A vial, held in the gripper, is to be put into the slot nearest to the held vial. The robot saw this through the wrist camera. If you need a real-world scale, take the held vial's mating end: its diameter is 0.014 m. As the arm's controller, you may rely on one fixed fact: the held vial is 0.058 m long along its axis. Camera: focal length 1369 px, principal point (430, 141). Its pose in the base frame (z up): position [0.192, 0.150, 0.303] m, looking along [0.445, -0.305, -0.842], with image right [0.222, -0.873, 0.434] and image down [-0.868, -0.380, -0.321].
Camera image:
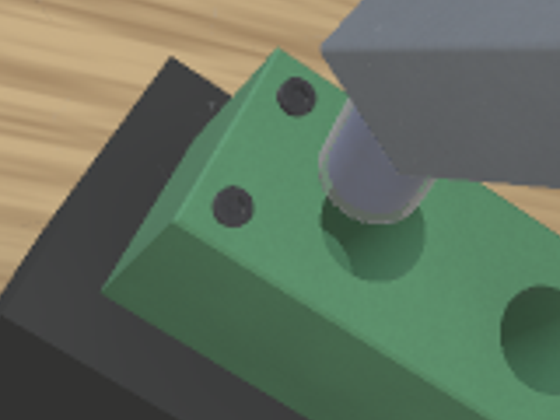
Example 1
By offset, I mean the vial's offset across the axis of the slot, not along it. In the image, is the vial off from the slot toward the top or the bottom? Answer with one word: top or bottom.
top
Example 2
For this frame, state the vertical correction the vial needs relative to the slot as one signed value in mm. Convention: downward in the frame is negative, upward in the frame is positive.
-3.3 mm
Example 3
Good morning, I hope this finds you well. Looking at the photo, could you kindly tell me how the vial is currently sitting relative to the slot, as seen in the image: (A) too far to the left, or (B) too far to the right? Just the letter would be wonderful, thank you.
A
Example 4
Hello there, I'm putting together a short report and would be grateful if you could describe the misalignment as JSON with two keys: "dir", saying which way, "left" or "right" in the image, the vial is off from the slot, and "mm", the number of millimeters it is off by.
{"dir": "left", "mm": 4.6}
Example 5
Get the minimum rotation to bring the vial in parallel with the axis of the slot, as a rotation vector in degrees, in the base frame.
[9, -7, 0]
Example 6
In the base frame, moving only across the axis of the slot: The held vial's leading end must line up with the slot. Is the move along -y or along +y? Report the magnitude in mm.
5.2 mm -y
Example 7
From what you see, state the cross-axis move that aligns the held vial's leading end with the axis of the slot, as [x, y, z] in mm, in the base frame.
[-2.1, -5.2, 0.0]
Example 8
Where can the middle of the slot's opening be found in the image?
(374, 226)
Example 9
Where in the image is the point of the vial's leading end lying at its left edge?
(321, 172)
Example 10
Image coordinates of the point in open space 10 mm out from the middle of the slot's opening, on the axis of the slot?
(405, 205)
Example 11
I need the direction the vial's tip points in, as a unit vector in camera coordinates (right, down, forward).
[-0.31, 0.48, 0.82]
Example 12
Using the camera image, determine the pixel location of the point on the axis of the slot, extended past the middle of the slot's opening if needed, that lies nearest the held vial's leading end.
(402, 207)
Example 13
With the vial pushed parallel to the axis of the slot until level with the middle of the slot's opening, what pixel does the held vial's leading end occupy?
(342, 197)
